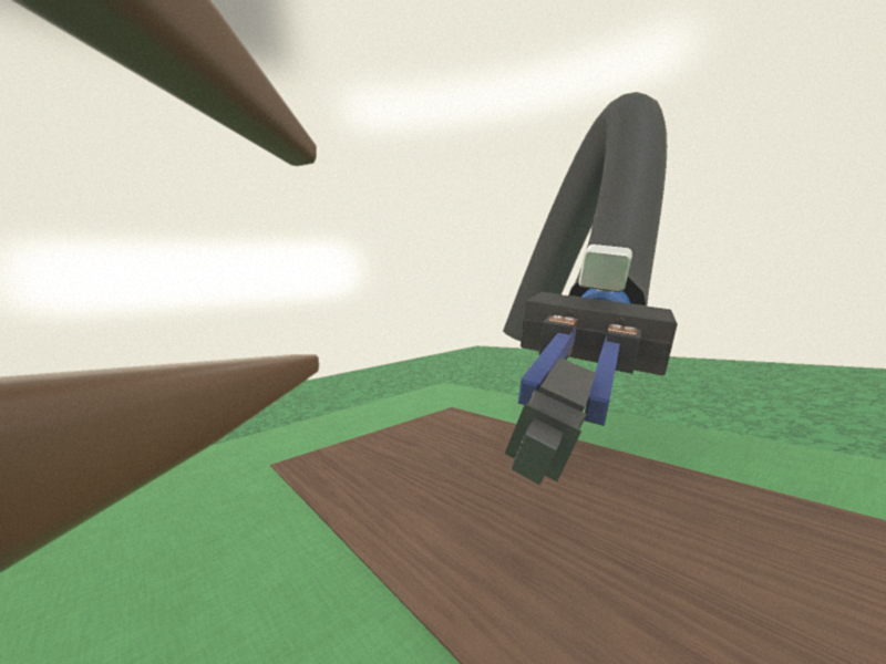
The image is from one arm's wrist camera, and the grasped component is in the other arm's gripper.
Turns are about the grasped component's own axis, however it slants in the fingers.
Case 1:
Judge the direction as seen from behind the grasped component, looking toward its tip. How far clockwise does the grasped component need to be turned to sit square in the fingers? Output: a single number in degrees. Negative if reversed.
12.5

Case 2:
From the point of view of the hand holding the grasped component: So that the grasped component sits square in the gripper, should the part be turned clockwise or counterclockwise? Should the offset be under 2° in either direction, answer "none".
Clockwise
